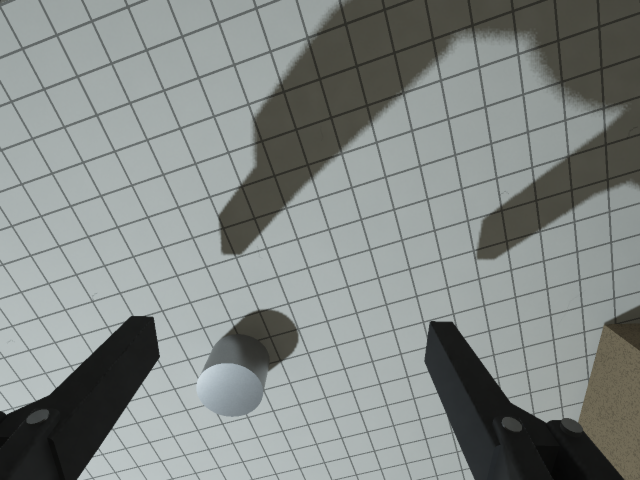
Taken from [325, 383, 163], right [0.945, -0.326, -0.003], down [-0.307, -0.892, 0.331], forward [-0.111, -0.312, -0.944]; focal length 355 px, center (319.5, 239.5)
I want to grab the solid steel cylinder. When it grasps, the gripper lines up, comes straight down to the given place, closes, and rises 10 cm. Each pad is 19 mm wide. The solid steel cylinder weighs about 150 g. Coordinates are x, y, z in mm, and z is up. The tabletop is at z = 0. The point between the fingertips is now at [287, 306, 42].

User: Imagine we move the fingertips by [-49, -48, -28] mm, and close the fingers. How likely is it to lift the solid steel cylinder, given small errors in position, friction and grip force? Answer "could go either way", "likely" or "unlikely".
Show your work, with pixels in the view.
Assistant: Open fingertips: [139, 404] and [342, 408]
Their height above the table: 13 mm
Way in: clear.
The fingers overlap it by 10 mm from their tips.
They only catch its edge, so the first finger pushes it aside.
Answer: unlikely
